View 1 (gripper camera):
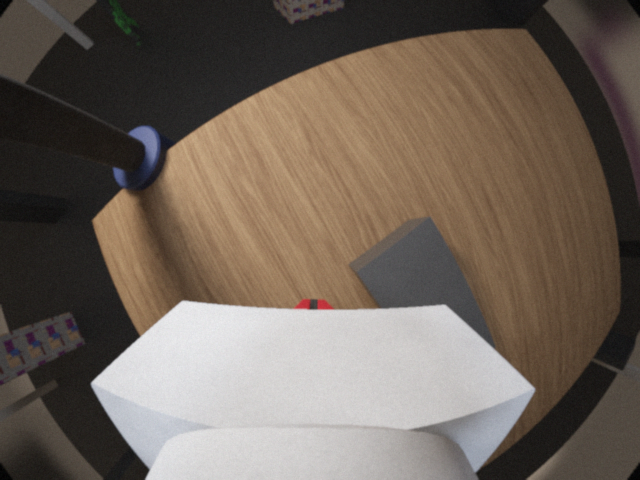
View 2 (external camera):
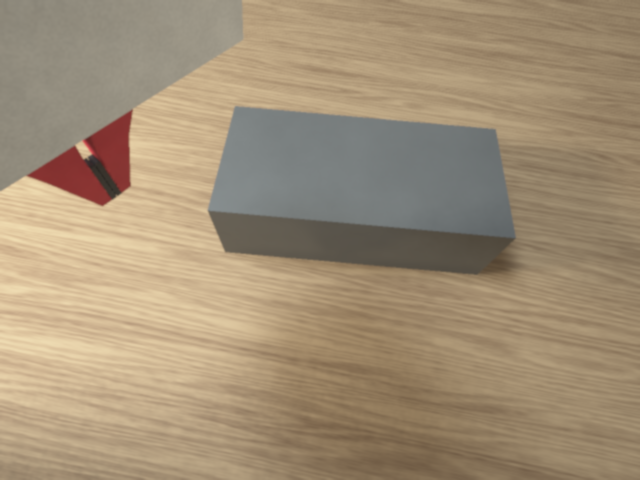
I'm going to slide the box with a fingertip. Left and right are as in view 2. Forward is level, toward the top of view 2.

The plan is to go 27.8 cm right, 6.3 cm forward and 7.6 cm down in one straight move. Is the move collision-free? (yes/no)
yes
